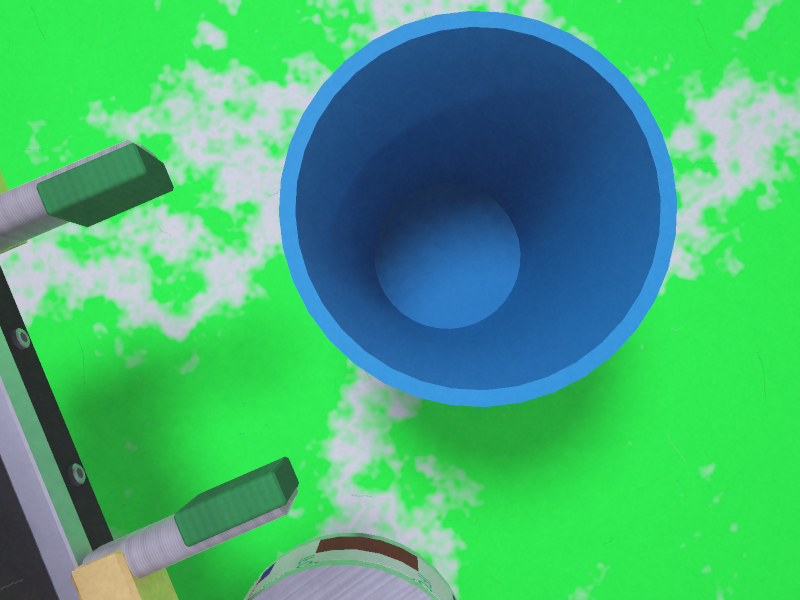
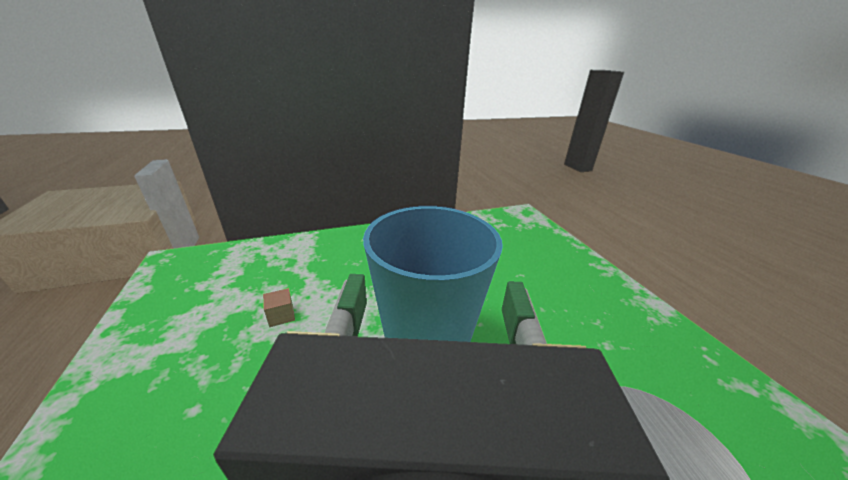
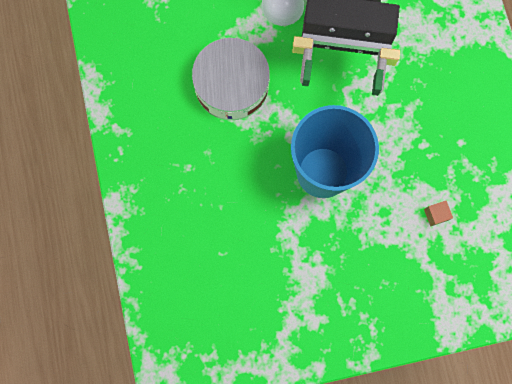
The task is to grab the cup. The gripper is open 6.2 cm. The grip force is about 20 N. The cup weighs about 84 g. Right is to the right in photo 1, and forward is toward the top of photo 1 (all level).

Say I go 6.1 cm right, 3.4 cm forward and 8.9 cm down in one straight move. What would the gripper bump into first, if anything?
The cup
